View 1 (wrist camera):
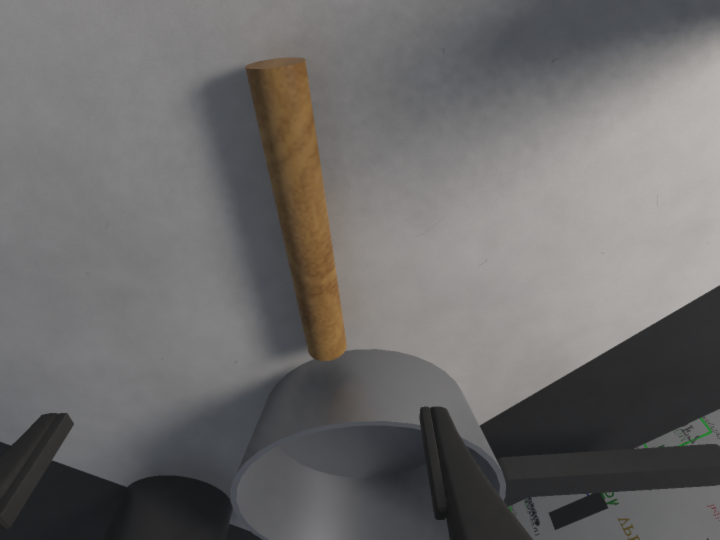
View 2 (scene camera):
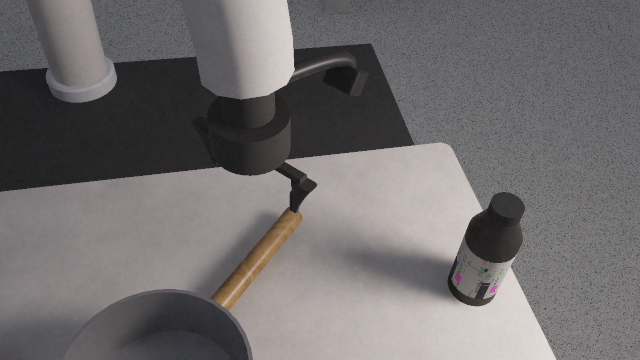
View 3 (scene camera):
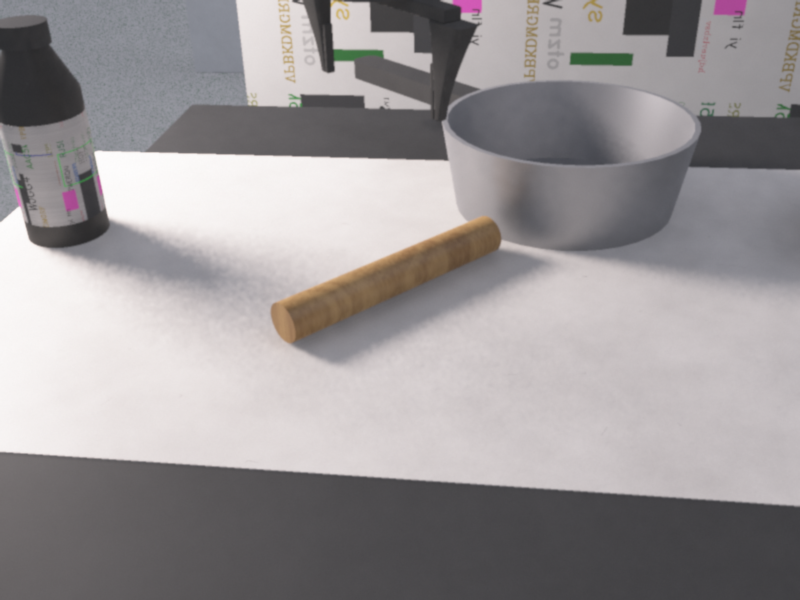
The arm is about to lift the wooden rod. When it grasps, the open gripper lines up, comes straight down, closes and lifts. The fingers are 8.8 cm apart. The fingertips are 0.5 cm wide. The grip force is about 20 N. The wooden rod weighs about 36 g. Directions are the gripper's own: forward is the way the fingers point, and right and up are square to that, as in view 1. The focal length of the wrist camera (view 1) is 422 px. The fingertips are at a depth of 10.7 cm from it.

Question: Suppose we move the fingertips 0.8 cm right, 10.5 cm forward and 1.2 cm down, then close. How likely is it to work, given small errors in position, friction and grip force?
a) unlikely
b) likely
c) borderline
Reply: c
